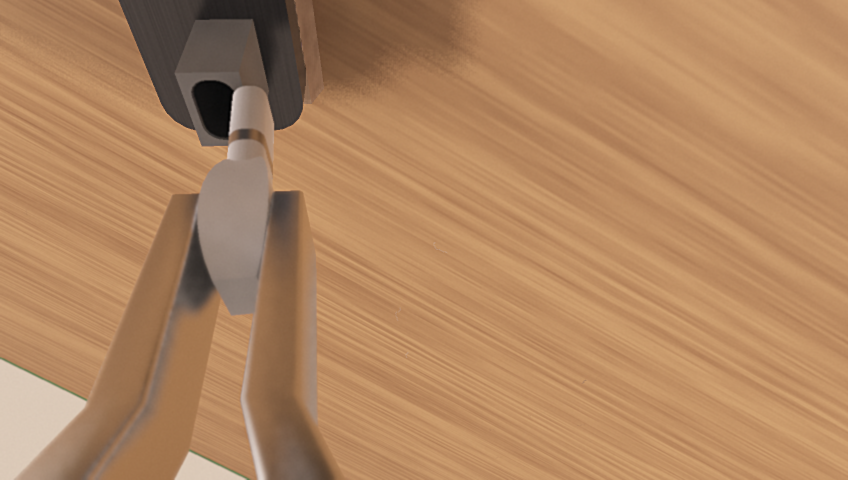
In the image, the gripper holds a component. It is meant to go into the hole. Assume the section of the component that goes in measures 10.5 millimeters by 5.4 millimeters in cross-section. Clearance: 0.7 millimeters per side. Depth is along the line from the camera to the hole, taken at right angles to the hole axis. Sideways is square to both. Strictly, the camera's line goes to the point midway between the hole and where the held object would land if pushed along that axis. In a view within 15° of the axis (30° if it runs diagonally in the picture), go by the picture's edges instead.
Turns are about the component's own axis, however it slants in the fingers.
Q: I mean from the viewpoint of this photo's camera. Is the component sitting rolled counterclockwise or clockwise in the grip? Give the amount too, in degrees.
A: 0 degrees
